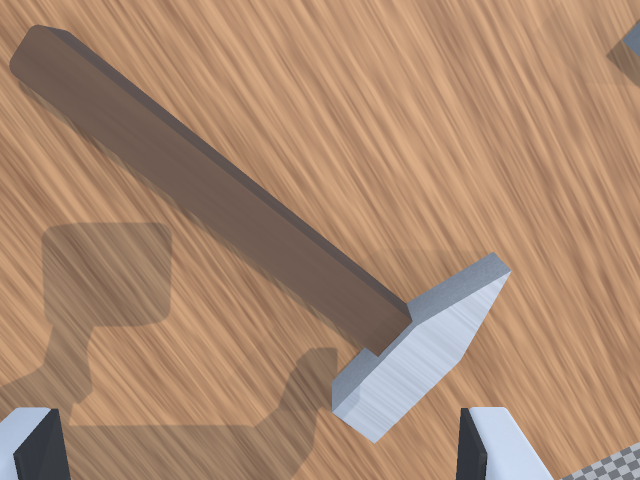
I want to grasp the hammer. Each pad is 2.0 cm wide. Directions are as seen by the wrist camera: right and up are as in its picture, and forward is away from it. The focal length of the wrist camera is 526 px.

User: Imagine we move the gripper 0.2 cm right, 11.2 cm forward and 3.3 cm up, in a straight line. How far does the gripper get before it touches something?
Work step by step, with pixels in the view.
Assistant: Path of the gripper's tip: (260, 444) to (293, 271)
Height above the table: 9.8 cm to -1.9 cm
After 7.7 cm, a finger hits the hammer at (411, 332).
Answer: About 7.7 cm

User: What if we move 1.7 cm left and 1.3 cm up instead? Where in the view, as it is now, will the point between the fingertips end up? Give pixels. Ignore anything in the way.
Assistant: (185, 387)

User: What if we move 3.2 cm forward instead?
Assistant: (272, 402)

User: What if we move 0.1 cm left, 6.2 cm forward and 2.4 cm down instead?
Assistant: (276, 445)

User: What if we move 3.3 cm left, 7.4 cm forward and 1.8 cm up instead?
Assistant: (194, 318)

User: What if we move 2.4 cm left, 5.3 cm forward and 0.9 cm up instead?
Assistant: (206, 354)
